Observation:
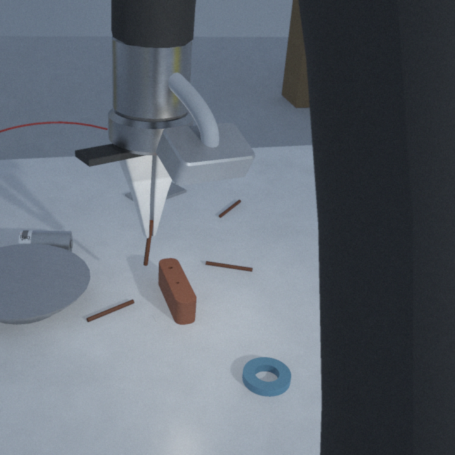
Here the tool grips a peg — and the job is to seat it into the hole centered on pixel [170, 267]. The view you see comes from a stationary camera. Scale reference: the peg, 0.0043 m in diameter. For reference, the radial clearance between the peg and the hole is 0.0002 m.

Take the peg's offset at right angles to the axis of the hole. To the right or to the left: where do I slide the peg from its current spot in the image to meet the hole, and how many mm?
To the right, 22.9 mm
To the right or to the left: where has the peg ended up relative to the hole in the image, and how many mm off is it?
To the left, 22.9 mm
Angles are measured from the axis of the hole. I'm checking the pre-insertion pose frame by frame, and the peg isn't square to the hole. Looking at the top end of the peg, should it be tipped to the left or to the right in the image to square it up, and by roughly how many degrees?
To the left, about 5.1°
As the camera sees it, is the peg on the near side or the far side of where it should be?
the near side
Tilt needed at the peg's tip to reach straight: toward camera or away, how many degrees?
Toward, 5.0°
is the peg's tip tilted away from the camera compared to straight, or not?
yes
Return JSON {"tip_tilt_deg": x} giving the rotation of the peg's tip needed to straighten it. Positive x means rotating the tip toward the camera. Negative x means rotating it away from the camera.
{"tip_tilt_deg": 5.0}
